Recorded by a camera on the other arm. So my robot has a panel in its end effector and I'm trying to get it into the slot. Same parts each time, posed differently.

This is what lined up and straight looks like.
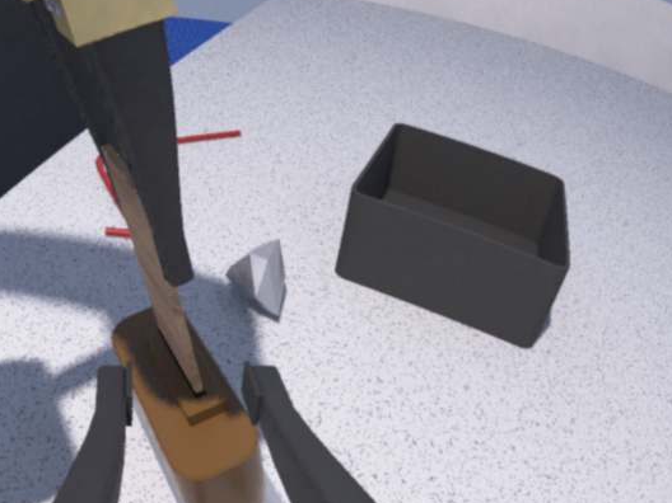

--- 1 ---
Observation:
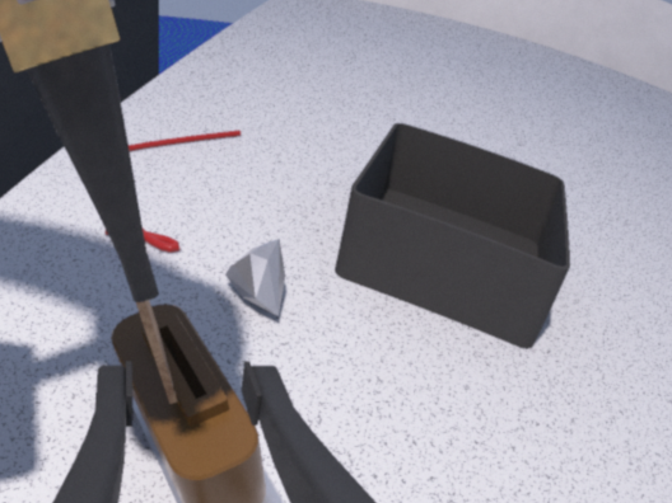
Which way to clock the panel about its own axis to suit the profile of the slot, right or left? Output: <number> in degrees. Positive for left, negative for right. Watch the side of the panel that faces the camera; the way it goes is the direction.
-10.3
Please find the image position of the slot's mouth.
[180, 360]
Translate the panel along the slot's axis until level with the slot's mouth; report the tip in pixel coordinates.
[164, 366]

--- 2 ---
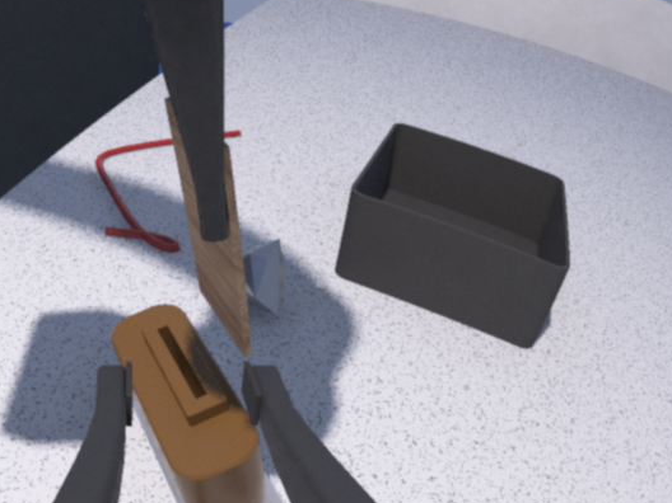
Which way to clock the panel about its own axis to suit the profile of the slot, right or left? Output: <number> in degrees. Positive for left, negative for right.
0.4
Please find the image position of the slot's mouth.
[180, 360]
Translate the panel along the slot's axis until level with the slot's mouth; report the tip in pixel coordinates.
[228, 343]
